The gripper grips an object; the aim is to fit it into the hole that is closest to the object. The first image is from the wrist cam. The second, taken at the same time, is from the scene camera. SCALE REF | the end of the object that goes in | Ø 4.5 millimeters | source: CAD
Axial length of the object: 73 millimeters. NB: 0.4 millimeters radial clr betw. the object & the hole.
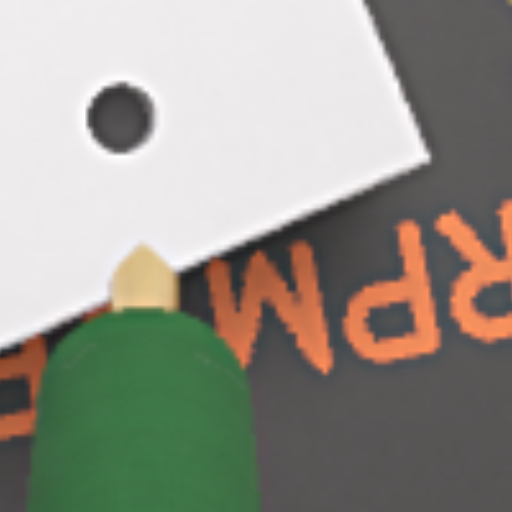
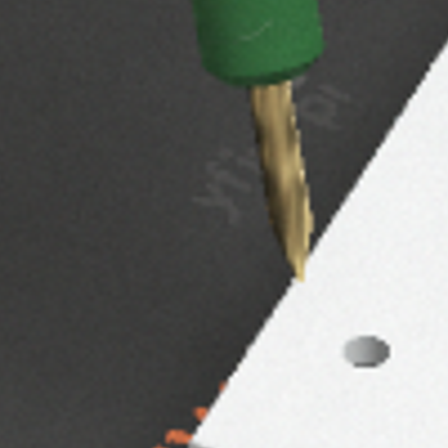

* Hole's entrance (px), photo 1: (122, 118)
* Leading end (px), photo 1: (143, 246)
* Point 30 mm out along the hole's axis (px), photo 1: (193, 95)
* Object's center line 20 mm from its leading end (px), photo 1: (143, 365)
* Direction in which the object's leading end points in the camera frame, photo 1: [0.00, -0.33, 0.94]
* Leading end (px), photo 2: (300, 281)
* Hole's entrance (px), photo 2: (366, 351)
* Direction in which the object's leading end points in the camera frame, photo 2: [0.18, 0.94, 0.29]
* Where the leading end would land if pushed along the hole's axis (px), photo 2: (300, 313)
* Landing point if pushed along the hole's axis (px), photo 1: (134, 246)

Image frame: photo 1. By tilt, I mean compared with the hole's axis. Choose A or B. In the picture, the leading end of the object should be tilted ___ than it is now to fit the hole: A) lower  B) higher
A

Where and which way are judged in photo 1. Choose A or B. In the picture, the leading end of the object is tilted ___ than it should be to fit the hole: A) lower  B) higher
B

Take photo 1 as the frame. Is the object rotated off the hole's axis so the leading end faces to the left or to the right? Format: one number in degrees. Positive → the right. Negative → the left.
8

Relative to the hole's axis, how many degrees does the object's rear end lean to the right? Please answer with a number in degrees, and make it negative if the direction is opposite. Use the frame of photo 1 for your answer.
-8

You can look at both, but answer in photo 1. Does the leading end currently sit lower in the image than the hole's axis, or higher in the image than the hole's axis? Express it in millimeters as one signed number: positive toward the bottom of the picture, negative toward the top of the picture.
9.3

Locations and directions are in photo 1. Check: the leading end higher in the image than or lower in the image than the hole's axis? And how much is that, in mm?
9.3 mm lower

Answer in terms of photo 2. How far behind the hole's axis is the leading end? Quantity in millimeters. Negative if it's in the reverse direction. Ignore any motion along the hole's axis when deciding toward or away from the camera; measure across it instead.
6.0

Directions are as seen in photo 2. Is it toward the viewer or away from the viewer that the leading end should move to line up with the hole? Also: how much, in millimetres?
6.0 mm toward
